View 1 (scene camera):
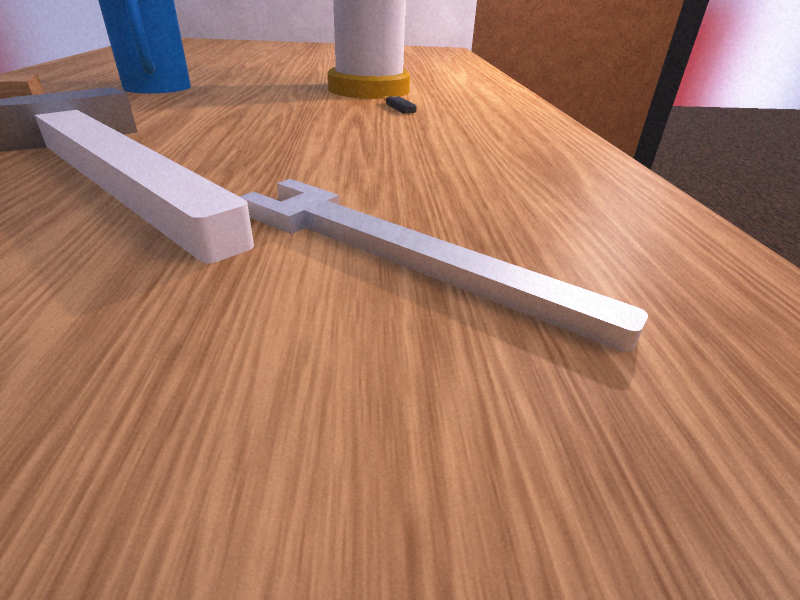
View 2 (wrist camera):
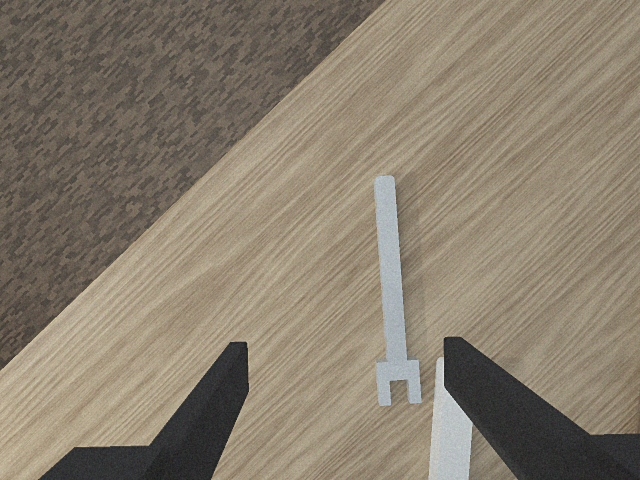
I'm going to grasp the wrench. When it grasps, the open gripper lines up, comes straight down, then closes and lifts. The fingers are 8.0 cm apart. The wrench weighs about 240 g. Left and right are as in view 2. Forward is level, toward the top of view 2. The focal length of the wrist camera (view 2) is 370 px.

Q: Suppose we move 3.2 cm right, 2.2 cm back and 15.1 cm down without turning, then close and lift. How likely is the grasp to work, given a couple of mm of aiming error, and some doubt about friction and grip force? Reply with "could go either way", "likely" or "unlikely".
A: could go either way
